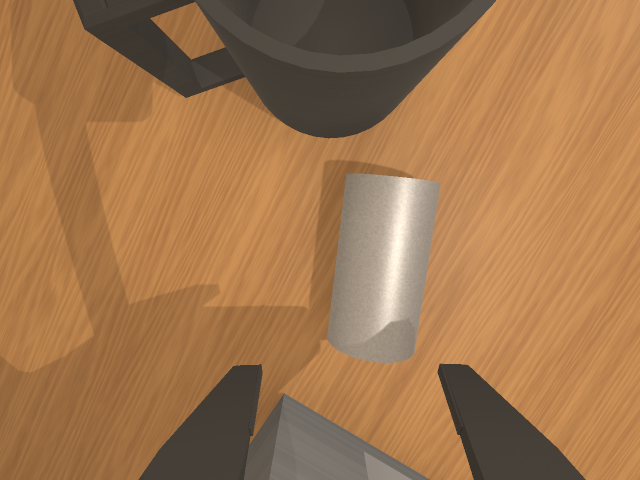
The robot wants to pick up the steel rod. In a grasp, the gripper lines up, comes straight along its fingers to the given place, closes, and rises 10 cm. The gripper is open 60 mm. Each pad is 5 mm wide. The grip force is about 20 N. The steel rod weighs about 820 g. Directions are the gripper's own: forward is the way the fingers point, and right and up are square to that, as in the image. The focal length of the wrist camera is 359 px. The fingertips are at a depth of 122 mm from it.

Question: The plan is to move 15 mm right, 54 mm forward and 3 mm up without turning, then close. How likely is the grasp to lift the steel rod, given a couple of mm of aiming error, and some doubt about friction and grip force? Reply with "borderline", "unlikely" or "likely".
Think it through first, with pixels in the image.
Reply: Open fingertips: [310, 264] and [440, 263]
Their height above the table: 22 mm
Way in: clear.
The fingers overlap it by 23 mm from their tips.
Width at the pads: 41 mm
Once gripped, the pads press on it about 10° from head-on.
Weight: about 820 g
Center of mass: [381, 262]
The pads can hold that.
Answer: likely
